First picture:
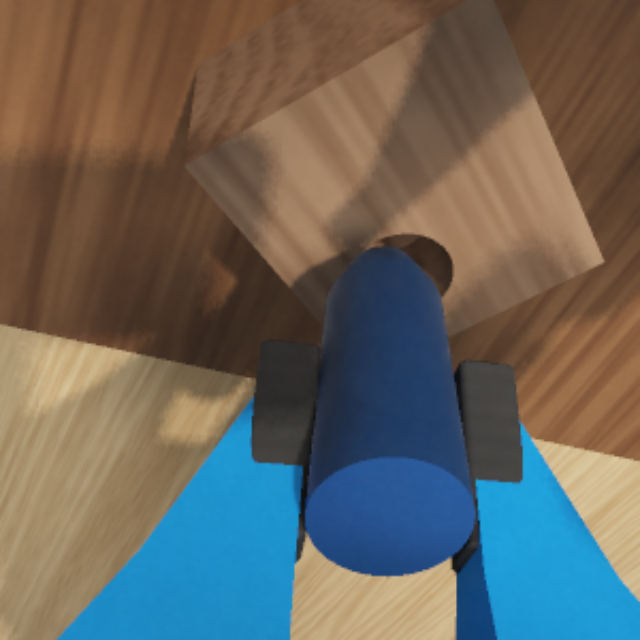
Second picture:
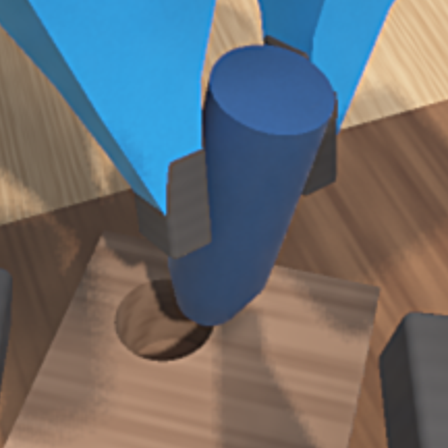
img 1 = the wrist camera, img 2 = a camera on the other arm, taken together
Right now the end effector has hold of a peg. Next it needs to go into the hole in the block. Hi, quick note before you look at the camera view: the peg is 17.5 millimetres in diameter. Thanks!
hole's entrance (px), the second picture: (165, 318)
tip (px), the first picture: (383, 277)
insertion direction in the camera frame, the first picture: [-0.15, -0.66, 0.74]
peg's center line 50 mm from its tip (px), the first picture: (390, 512)

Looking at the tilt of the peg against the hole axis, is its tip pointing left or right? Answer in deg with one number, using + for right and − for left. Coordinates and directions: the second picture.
-11
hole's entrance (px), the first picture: (401, 277)
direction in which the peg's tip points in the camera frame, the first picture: [-0.04, -0.54, 0.84]
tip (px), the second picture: (208, 298)
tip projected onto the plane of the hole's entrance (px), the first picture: (376, 246)

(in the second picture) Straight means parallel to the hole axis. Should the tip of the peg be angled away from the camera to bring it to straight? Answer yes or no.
no

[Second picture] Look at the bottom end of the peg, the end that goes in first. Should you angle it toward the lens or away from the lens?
toward
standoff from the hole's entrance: 9 mm
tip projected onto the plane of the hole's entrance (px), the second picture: (209, 326)

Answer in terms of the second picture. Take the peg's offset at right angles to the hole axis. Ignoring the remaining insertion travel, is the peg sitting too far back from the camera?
No.

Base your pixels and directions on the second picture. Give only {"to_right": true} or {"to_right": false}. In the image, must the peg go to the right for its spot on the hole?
{"to_right": false}
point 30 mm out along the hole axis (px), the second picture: (154, 211)
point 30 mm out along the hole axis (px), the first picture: (432, 403)
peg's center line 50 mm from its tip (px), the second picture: (271, 93)

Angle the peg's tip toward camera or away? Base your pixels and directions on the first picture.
toward
